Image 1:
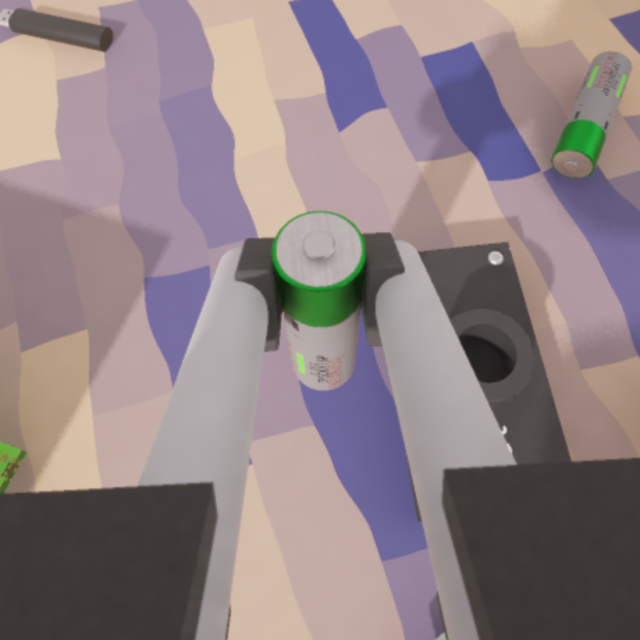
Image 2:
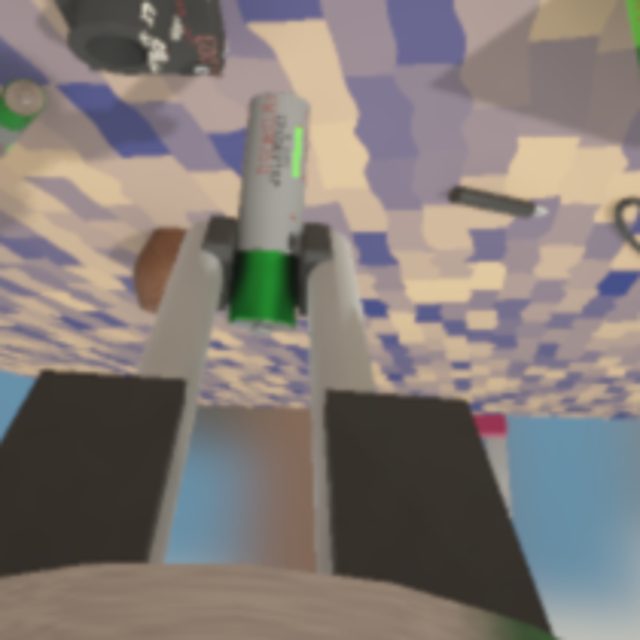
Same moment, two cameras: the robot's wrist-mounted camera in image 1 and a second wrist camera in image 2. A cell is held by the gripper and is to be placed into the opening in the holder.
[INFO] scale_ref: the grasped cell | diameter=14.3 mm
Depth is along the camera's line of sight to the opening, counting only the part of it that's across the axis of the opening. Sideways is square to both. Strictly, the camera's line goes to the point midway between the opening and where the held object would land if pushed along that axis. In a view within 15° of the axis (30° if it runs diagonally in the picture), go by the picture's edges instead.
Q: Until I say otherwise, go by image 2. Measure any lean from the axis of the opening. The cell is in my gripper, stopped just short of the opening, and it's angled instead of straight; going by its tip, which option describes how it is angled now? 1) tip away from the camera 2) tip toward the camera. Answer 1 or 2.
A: 2
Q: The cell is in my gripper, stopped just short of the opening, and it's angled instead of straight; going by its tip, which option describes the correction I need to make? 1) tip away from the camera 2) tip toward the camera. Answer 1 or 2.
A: 1
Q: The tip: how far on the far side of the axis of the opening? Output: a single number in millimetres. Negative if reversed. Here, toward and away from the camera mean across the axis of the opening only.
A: -8.7
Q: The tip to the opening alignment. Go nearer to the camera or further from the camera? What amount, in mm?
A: 8.7 mm further
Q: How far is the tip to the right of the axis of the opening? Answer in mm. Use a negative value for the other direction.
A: 39.5
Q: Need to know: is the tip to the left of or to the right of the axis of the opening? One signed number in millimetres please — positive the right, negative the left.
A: 39.5
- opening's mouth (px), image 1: x=485, y=352
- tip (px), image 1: x=323, y=360
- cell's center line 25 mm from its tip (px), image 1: x=321, y=315
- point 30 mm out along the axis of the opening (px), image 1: x=518, y=306
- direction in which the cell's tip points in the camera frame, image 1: [-0.01, 0.49, 0.87]
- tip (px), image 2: x=280, y=104
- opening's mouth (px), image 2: x=117, y=51
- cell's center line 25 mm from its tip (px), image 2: x=271, y=207
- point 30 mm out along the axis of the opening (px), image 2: x=94, y=166
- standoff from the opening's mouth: 12.9 mm
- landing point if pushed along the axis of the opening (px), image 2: x=283, y=56
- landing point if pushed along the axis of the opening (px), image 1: x=325, y=375
